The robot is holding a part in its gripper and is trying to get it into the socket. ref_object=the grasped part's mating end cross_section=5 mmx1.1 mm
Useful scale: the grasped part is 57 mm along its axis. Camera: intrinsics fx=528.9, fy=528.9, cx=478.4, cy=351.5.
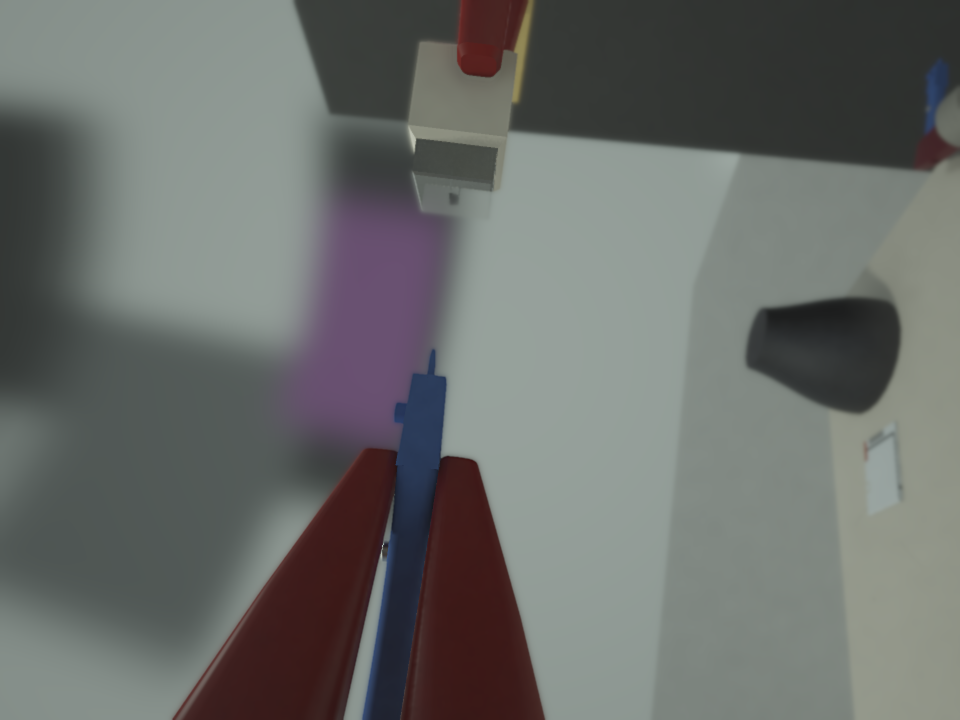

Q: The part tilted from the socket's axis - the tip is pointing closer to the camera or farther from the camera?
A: farther
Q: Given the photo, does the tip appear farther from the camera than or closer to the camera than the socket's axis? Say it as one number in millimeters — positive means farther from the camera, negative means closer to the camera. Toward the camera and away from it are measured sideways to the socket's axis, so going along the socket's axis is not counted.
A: -0.1
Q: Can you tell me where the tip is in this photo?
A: [434, 350]
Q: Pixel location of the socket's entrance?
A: [453, 199]
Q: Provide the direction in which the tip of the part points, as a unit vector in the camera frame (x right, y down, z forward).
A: [0.10, -0.95, 0.29]
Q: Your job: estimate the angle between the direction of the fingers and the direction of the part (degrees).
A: 35.0°
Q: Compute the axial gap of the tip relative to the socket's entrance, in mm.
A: 28.2 mm
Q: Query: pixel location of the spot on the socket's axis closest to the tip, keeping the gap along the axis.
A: [433, 350]
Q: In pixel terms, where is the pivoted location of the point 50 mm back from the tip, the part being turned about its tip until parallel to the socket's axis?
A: [395, 646]
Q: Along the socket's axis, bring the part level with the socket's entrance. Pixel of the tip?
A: [453, 199]
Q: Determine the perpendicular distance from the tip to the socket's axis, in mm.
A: 0.1 mm
